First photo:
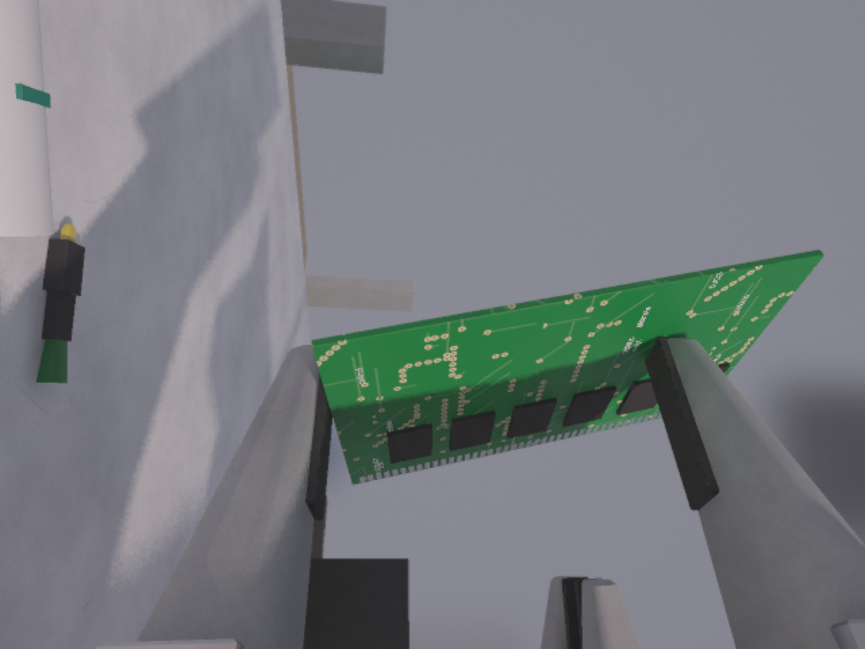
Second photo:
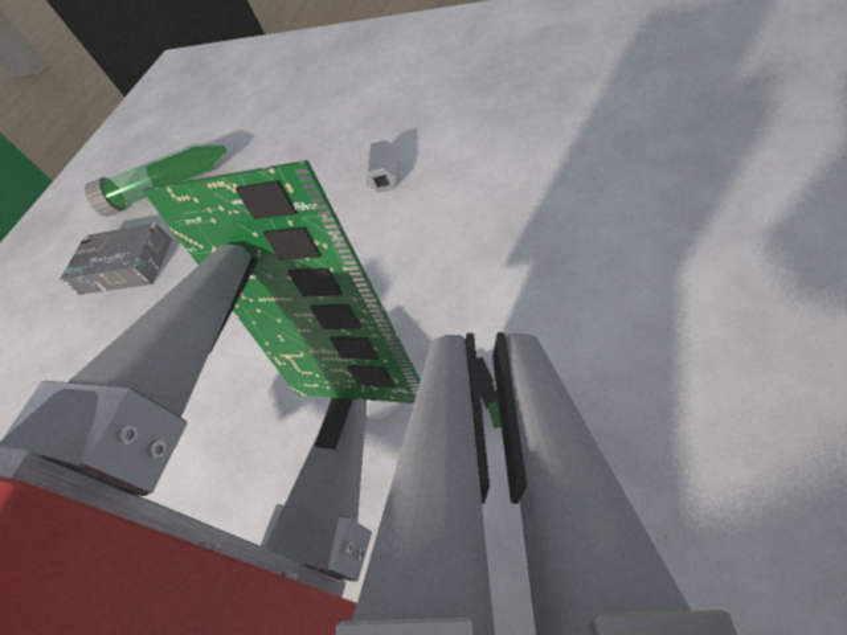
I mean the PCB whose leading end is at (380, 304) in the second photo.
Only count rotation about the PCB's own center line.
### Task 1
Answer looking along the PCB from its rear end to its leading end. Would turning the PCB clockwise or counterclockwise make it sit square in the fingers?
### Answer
clockwise
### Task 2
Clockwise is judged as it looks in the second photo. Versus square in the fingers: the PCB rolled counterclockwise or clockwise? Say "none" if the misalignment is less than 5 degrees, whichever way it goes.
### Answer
clockwise
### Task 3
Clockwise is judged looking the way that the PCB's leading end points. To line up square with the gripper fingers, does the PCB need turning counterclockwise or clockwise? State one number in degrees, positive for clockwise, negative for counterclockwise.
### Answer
+11
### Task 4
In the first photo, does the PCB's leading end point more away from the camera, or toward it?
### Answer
away
